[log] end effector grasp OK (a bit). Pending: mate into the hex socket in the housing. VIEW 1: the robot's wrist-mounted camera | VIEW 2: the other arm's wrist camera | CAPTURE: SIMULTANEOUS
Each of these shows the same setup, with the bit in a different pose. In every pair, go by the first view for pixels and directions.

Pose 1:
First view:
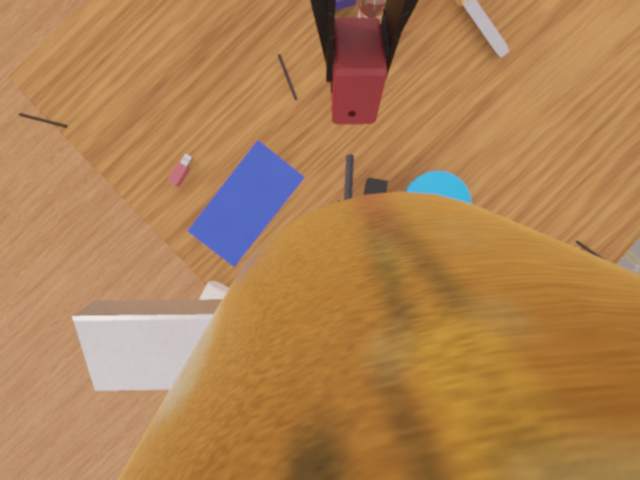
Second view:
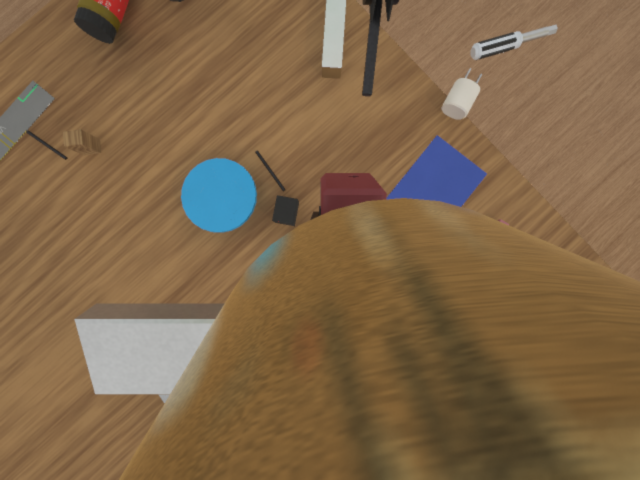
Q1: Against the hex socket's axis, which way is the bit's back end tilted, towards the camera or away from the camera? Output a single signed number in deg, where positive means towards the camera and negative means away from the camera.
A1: -8.0
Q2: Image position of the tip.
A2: [350, 155]
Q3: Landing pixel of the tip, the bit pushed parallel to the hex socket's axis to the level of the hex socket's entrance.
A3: [346, 105]

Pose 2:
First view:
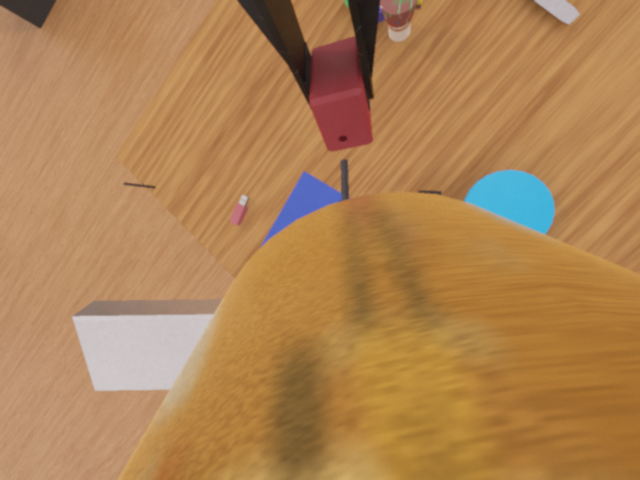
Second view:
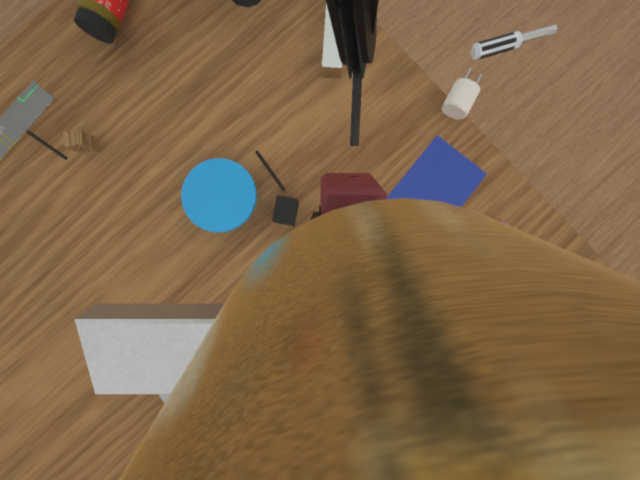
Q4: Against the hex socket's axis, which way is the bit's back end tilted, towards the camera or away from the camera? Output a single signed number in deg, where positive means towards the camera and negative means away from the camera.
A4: -2.7
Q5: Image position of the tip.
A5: [344, 161]
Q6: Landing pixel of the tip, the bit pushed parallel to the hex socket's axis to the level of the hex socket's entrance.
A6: [343, 142]

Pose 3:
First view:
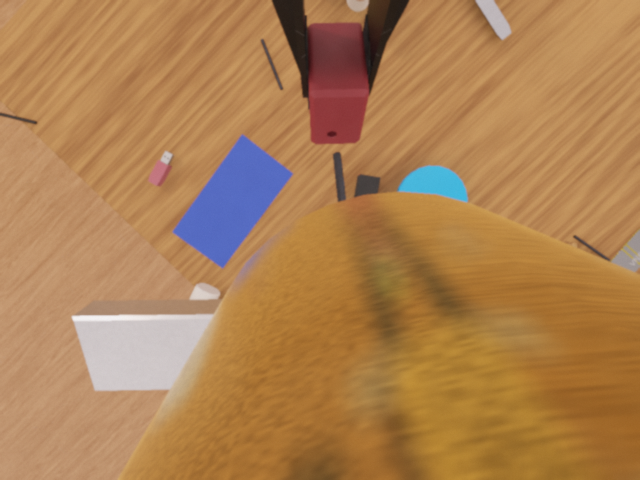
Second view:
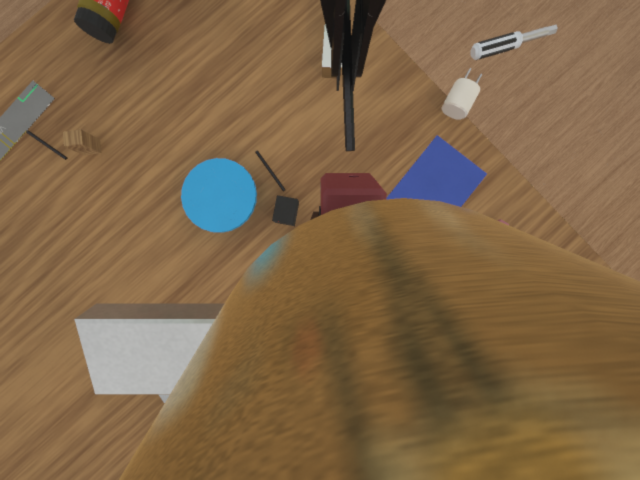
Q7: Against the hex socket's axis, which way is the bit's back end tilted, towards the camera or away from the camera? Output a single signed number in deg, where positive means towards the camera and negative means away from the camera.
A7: -9.6
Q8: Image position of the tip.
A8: [336, 153]
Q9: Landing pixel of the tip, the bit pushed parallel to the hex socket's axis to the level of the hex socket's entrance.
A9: [335, 134]

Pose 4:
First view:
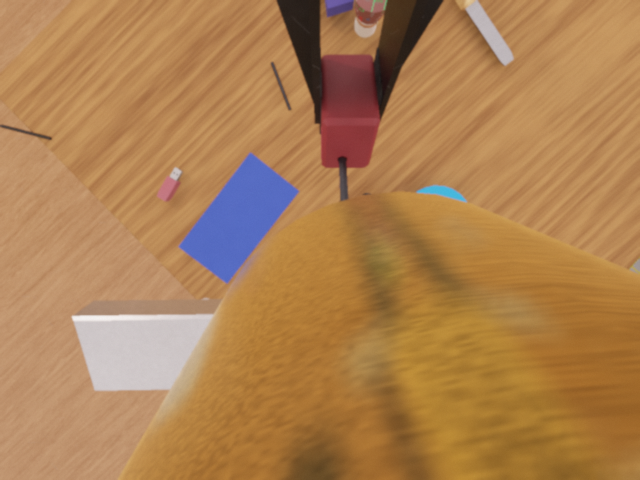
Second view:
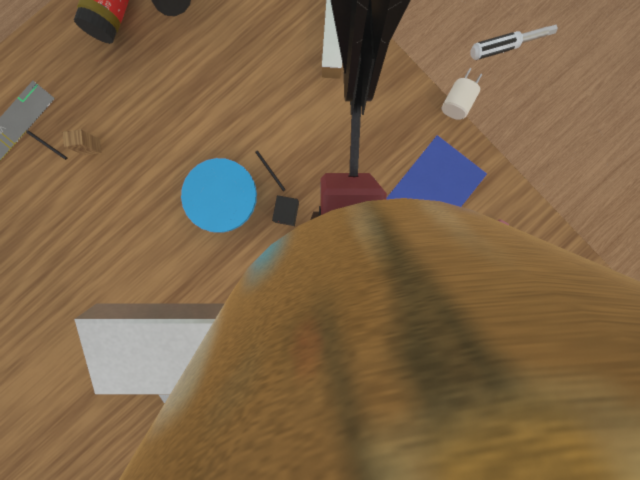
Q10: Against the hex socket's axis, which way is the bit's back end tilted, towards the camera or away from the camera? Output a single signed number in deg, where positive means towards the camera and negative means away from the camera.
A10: 0.0
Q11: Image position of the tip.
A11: [342, 159]
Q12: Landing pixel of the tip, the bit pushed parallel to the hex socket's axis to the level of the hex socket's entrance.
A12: [342, 159]

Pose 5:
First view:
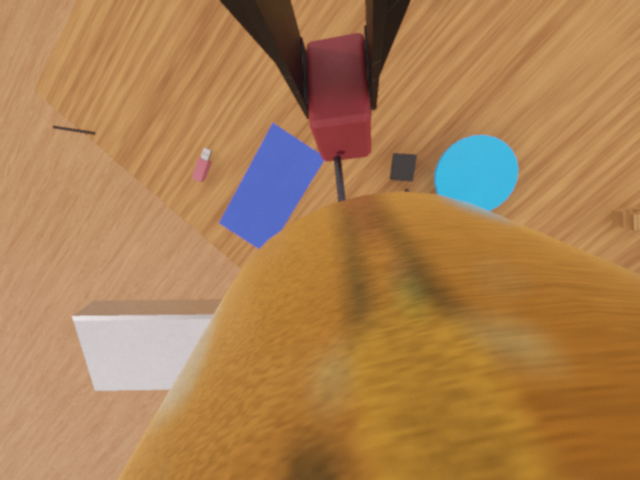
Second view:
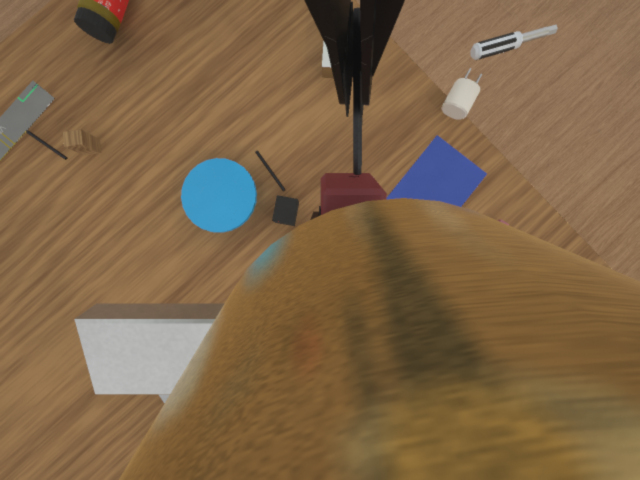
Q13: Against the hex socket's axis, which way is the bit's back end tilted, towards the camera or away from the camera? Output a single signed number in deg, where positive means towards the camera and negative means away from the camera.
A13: 5.2
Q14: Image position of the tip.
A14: [337, 157]
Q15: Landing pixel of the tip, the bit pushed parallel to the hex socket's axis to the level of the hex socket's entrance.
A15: [337, 156]

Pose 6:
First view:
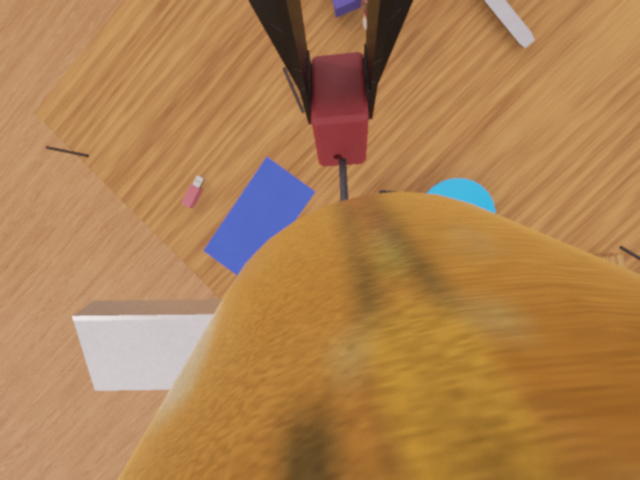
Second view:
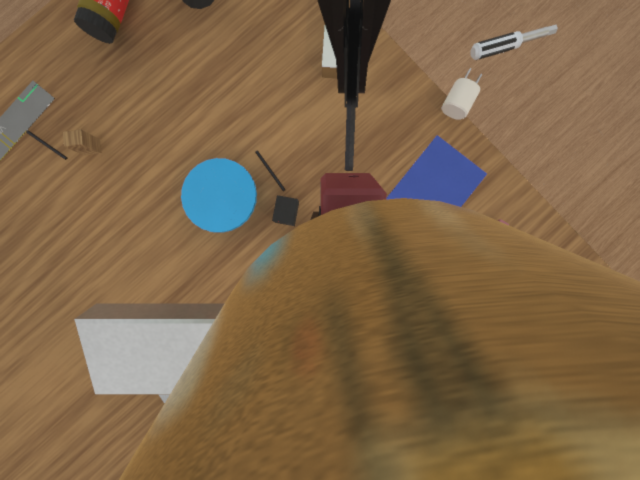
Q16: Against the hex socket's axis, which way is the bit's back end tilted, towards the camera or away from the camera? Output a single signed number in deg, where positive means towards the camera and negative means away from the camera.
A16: 0.0
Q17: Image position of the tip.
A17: [342, 159]
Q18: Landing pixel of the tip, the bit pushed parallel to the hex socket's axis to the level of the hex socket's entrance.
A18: [342, 155]
